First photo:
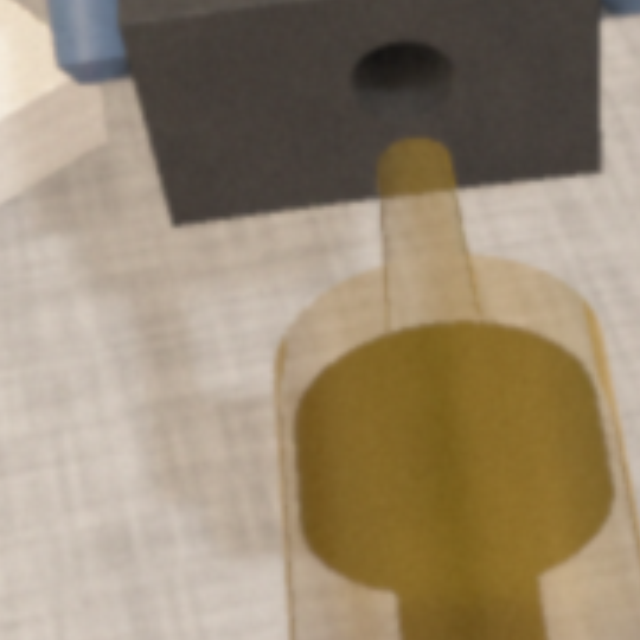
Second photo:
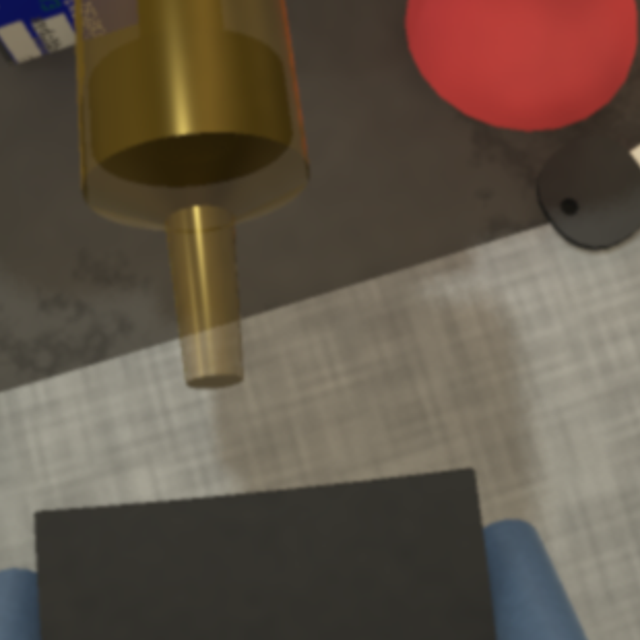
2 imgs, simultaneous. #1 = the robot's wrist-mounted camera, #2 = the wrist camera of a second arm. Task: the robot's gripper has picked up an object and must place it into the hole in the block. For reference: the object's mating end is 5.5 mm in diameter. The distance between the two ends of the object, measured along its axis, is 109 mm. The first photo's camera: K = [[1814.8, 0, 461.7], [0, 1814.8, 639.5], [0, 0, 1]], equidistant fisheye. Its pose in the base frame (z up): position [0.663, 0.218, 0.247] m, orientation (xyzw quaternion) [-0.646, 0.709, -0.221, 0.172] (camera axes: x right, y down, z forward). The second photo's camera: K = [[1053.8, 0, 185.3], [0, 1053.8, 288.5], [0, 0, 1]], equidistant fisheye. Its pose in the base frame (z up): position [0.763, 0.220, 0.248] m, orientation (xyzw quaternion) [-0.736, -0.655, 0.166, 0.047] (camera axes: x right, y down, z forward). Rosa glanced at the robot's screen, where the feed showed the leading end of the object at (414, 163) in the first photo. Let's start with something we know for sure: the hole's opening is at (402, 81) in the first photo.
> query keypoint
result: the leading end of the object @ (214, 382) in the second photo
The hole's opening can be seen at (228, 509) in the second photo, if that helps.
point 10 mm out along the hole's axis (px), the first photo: (415, 187)
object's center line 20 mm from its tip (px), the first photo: (446, 419)
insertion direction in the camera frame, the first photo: [-0.10, -0.85, 0.51]
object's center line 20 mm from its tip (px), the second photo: (192, 145)
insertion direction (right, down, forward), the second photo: [0.08, 0.94, -0.33]
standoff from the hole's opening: 9.5 mm
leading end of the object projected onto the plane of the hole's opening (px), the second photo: (226, 506)
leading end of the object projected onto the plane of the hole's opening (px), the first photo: (401, 62)

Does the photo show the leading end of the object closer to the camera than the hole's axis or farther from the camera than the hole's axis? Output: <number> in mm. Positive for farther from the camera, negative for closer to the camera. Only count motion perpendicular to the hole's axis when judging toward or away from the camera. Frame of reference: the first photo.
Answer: -1.6

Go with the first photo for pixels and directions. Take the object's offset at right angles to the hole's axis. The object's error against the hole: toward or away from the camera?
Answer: Toward
